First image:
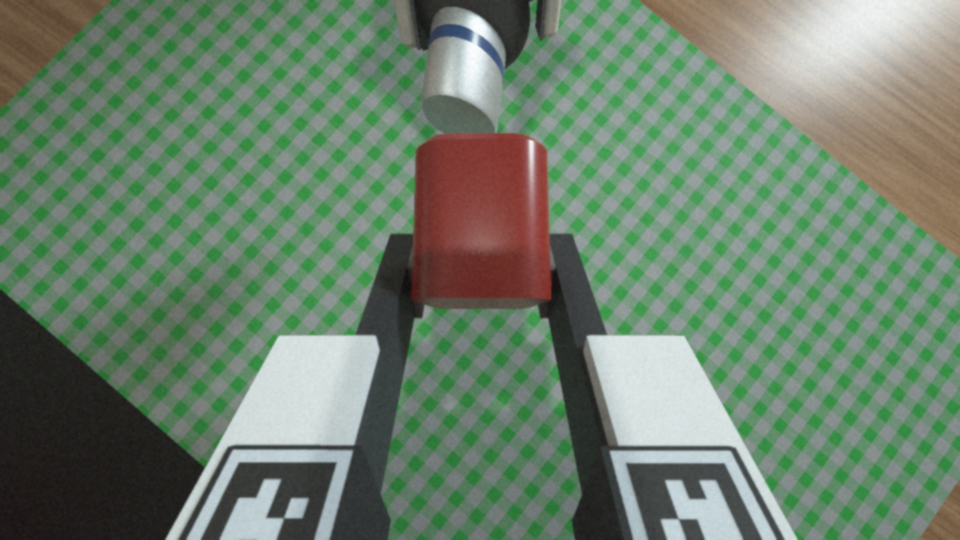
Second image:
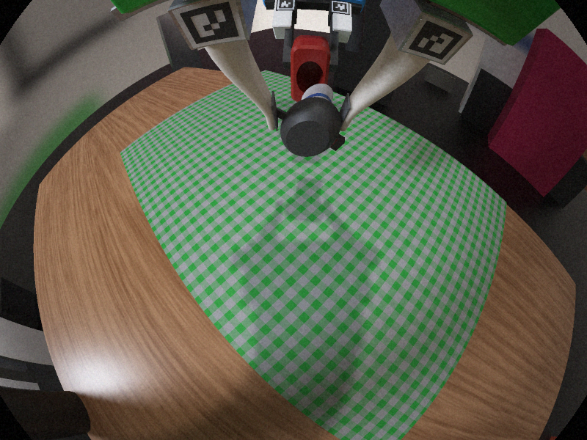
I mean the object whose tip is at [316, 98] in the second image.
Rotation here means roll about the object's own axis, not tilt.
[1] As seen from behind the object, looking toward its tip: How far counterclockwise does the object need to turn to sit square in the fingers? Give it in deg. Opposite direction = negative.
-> +27
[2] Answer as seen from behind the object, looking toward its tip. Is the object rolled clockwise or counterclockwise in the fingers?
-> clockwise
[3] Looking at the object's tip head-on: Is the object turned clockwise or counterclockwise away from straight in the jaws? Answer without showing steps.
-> counterclockwise
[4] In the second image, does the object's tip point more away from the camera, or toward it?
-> away
